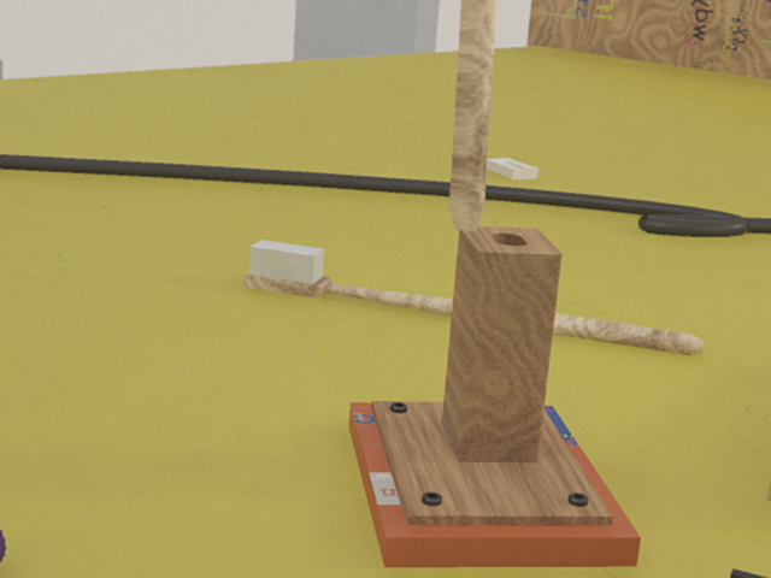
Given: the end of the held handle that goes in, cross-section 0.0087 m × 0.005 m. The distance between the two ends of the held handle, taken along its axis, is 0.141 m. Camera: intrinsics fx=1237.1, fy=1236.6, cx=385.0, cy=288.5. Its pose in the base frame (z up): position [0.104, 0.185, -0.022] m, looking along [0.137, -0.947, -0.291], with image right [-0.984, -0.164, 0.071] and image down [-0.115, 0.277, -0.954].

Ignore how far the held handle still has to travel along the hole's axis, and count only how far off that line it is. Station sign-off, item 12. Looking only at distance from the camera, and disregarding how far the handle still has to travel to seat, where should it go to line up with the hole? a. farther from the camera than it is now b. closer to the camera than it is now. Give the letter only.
a
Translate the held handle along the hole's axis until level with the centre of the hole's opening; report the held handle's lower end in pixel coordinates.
[464, 240]
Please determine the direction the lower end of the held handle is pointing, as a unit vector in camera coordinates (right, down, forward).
[-0.05, 0.99, 0.15]
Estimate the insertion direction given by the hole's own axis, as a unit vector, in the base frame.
[0.00, 0.00, -1.00]
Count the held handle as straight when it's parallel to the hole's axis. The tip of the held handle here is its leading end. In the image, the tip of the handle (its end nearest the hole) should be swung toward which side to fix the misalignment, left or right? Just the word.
left
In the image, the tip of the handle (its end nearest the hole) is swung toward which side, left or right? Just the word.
right
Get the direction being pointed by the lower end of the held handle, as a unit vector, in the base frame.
[-0.04, 0.14, -0.99]
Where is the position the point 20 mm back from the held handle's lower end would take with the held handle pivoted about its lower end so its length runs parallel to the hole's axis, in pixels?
[474, 132]
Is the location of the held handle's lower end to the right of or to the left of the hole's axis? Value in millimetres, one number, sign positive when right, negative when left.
-9.2
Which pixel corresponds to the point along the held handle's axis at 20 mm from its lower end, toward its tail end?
[471, 130]
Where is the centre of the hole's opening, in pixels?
[509, 239]
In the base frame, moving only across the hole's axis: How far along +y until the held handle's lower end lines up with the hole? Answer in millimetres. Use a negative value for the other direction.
-4.7
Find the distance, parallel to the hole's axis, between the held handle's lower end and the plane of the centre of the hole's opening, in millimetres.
2.2 mm
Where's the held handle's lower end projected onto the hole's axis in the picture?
[510, 229]
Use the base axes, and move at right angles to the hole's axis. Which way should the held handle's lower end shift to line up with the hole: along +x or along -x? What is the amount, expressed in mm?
8.9 mm -x
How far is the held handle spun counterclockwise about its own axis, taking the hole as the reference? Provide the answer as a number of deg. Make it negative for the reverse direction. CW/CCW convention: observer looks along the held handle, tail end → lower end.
21
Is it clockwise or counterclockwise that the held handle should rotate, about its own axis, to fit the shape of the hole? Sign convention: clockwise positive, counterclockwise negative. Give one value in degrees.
21
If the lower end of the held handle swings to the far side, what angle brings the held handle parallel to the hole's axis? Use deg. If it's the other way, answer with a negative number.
8
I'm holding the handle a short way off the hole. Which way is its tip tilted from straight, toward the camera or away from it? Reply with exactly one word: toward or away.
toward
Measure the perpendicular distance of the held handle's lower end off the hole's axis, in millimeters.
10.0
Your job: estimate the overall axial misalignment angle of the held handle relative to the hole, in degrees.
8
